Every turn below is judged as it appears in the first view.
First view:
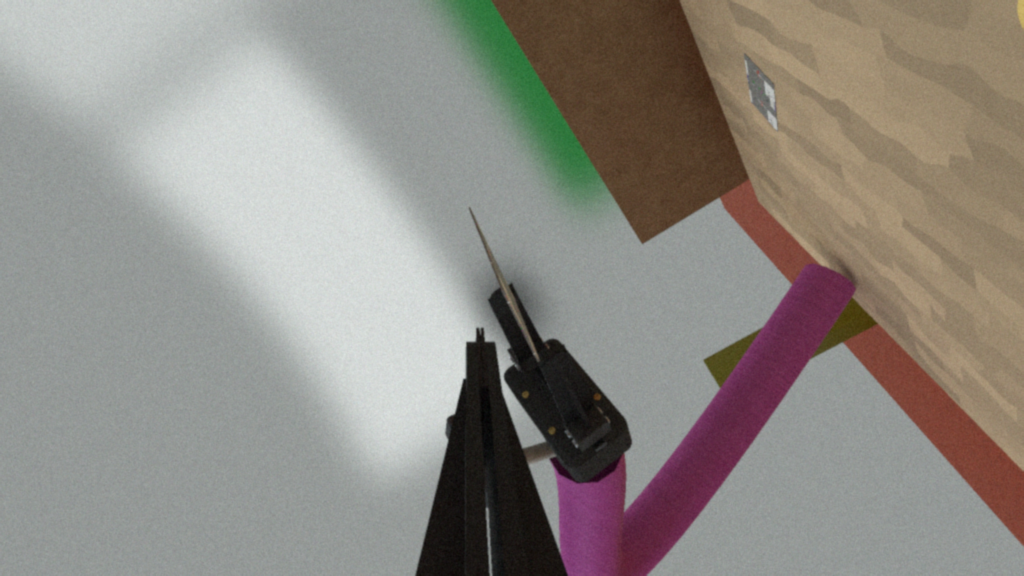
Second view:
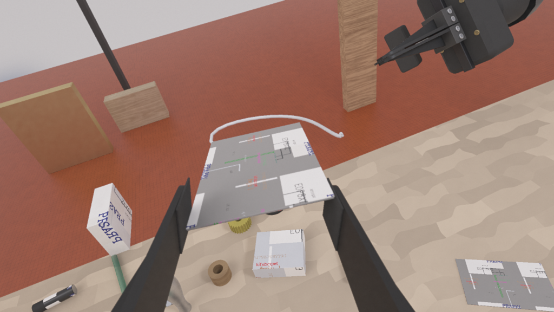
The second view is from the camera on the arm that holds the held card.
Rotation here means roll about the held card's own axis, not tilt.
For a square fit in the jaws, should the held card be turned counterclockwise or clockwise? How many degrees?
counterclockwise, 14.3°

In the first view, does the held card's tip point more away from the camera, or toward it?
toward

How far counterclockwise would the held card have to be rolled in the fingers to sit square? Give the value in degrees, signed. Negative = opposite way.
14.3
